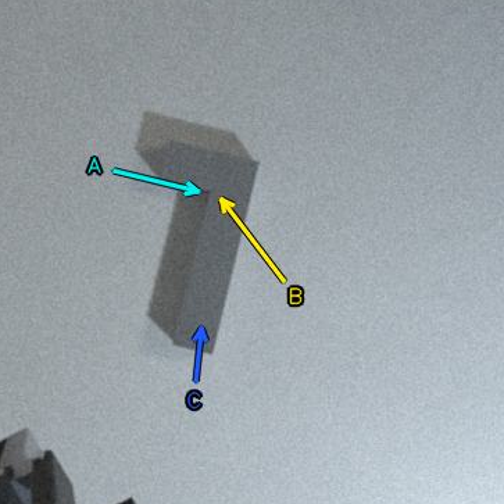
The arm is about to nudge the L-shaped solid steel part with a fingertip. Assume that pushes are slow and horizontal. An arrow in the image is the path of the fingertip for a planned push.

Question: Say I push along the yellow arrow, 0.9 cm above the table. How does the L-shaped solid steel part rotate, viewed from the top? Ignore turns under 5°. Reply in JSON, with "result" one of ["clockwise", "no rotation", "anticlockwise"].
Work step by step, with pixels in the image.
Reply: The push goes from [283, 280] to [221, 199].
In the image, it goes mostly up.
The center of mass is at [210, 234].
The push's line passes right of the center of mass.
Pushing up, right of the center of mass, turns it counterclockwise.
Answer: {"result": "anticlockwise"}
